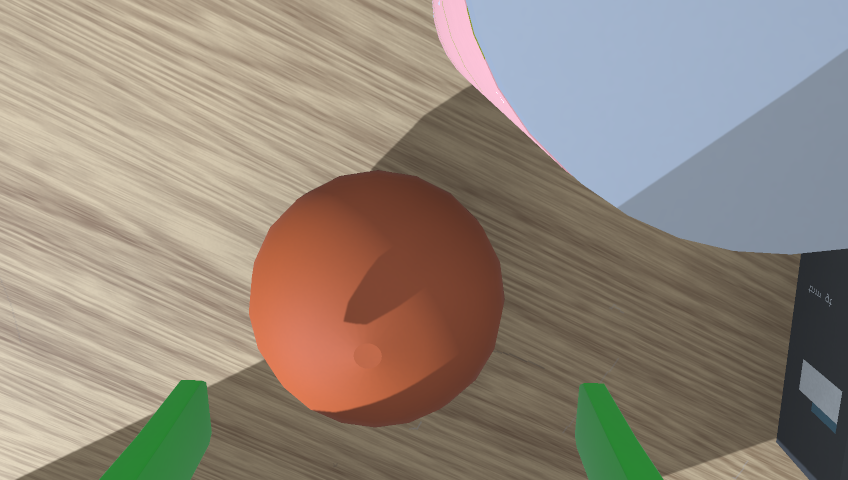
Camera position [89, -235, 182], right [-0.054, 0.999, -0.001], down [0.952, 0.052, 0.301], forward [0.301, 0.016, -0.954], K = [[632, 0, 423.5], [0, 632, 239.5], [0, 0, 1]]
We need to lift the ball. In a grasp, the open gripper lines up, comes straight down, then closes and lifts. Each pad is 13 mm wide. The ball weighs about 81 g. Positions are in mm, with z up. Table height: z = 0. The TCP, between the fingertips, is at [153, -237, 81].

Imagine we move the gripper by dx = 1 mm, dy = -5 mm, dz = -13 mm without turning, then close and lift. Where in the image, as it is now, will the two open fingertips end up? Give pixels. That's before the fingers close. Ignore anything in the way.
[203, 375] and [534, 377]

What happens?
The fingers miss it, and close on air.

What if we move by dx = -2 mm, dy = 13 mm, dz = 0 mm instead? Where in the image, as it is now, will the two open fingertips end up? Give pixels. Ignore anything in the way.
[283, 401] and [652, 403]

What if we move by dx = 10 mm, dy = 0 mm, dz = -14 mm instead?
[233, 413] and [555, 415]
